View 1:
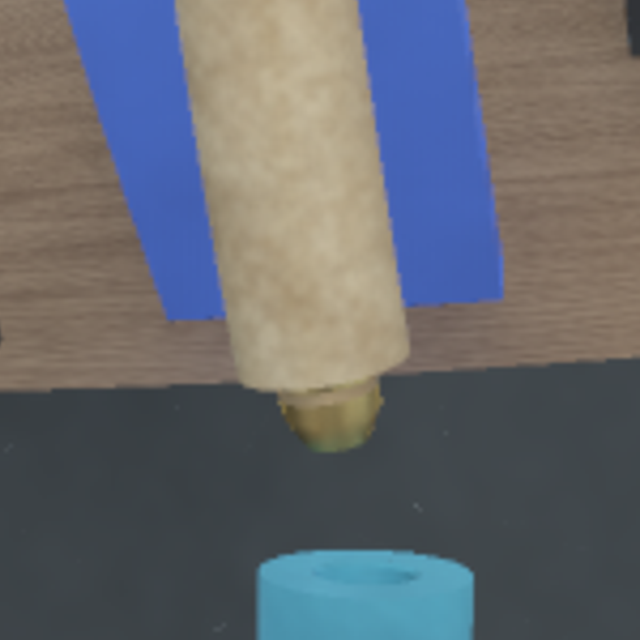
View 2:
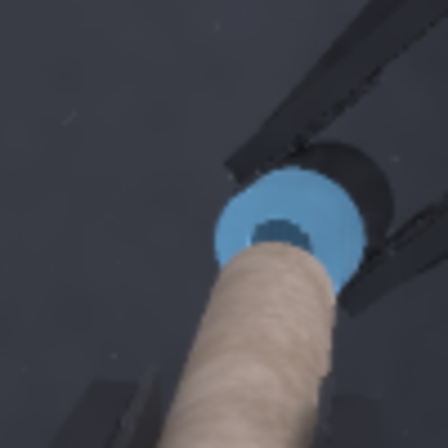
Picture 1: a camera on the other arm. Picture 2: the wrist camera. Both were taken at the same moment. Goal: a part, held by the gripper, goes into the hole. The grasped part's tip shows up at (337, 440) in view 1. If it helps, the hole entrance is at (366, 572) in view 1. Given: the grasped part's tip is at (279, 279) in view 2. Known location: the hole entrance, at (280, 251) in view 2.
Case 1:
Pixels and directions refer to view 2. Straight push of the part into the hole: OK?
Not yet. Tilt the part's rear end 15.9 degrees left, pivoting on its tip. Move the part 4.4 mm left and 0.9 mm down in the image. Then guide it straight in.
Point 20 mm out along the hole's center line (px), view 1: (371, 348)
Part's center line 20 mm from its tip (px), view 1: (297, 209)
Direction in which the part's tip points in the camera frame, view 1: [0.13, 0.98, 0.14]
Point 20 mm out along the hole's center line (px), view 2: (222, 303)
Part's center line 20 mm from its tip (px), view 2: (265, 340)
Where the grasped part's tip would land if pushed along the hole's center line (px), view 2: (311, 247)
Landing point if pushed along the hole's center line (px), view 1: (335, 581)

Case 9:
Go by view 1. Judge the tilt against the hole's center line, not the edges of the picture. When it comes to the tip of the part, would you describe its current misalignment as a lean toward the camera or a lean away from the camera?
Away

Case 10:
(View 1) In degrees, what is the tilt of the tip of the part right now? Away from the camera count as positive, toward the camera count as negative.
+11.6°
